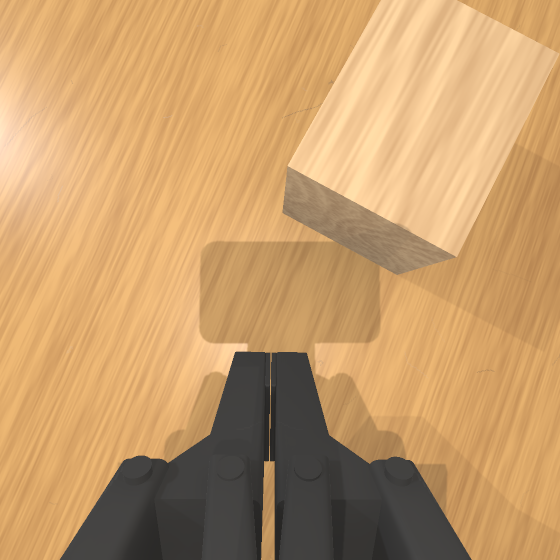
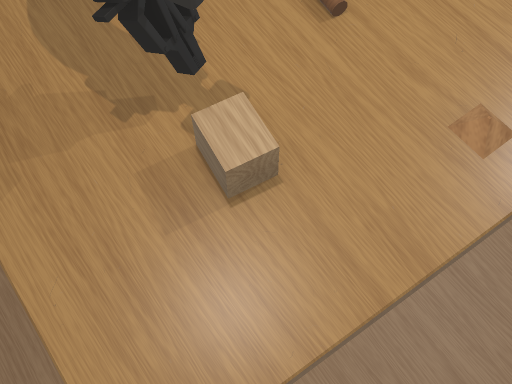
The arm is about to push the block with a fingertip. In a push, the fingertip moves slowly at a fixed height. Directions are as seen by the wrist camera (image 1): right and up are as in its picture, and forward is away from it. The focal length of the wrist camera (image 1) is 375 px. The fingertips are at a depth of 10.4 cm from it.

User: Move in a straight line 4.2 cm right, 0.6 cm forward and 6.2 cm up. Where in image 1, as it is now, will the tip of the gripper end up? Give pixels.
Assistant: [413, 171]

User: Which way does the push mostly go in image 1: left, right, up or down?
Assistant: up

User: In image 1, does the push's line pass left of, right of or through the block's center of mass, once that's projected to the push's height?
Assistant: Right of it

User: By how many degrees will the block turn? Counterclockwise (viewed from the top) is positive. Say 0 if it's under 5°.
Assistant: 19

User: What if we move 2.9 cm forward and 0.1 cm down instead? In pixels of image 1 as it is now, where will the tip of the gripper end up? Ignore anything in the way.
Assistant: [272, 368]

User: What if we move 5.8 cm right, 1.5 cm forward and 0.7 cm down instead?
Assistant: [454, 398]

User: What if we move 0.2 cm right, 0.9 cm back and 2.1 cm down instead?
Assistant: [278, 482]
